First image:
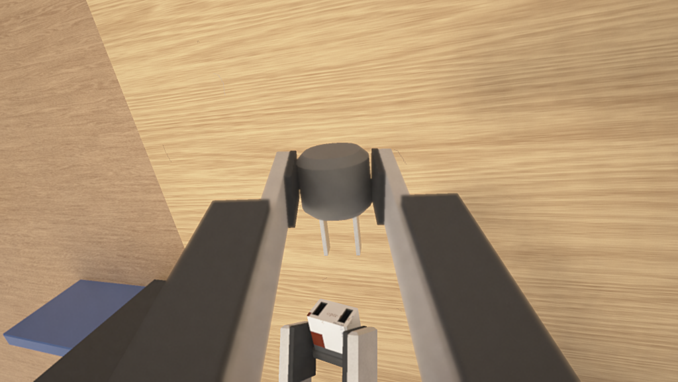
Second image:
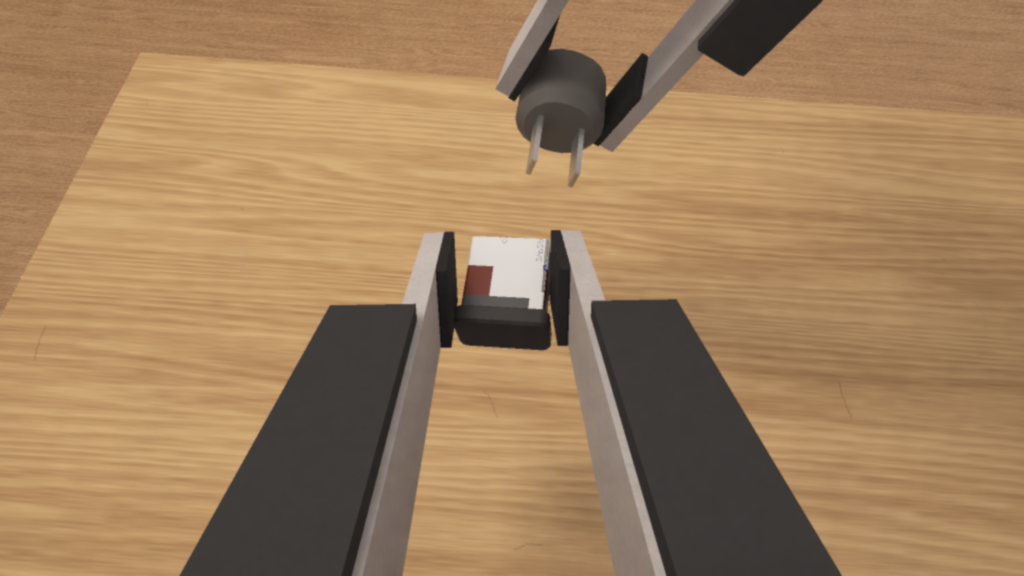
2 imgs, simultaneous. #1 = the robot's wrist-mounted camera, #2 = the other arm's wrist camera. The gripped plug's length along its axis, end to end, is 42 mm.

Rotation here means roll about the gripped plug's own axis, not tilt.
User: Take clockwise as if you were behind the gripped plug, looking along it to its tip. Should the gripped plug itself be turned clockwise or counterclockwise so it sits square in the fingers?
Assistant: Counterclockwise

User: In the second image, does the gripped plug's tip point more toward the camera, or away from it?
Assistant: Toward
